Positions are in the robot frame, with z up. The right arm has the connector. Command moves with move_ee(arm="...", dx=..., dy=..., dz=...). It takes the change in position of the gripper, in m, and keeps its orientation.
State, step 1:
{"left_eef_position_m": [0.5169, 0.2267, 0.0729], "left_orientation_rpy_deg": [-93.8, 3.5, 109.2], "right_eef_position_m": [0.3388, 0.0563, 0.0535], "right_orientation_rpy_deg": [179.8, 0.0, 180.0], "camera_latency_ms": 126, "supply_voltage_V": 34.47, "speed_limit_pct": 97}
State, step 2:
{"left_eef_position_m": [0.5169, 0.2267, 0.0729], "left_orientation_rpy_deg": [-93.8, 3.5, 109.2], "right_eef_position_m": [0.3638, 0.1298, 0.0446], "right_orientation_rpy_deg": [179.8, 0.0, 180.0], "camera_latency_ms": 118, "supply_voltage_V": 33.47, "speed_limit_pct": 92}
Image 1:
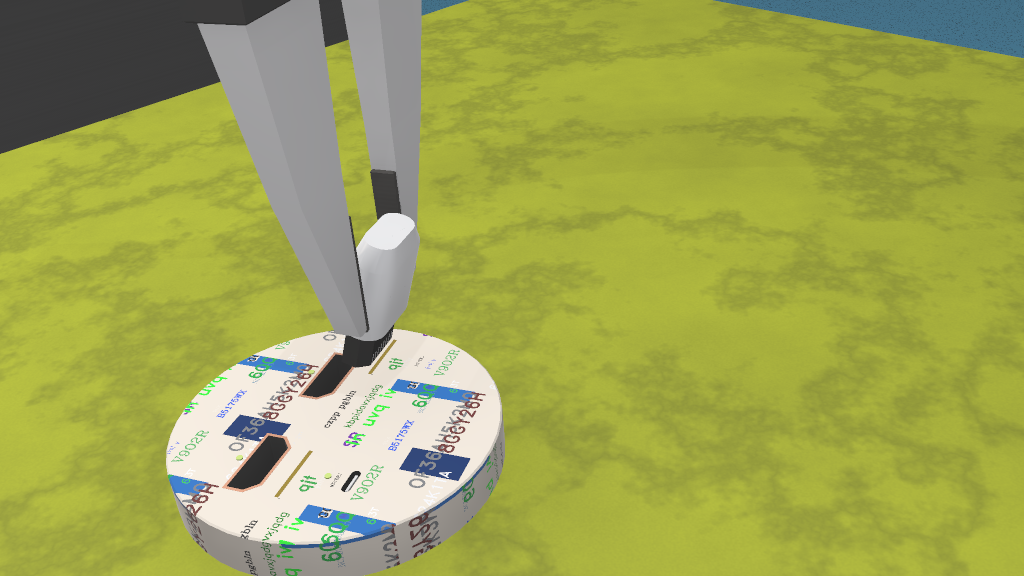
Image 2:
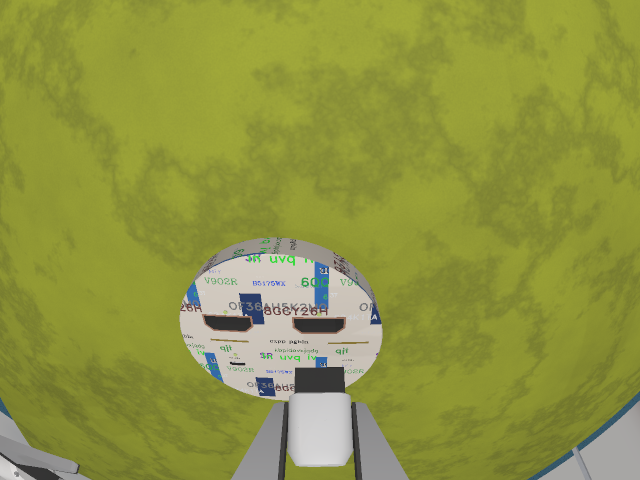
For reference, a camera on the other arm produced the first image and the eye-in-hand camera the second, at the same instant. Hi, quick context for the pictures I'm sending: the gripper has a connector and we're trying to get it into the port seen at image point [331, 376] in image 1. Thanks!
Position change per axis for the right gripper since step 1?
[0.0250, 0.0735, -0.0089]
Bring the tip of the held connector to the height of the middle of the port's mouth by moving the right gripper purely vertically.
move_ee(arm="right", dx=0.0000, dy=0.0000, dz=-0.0137)
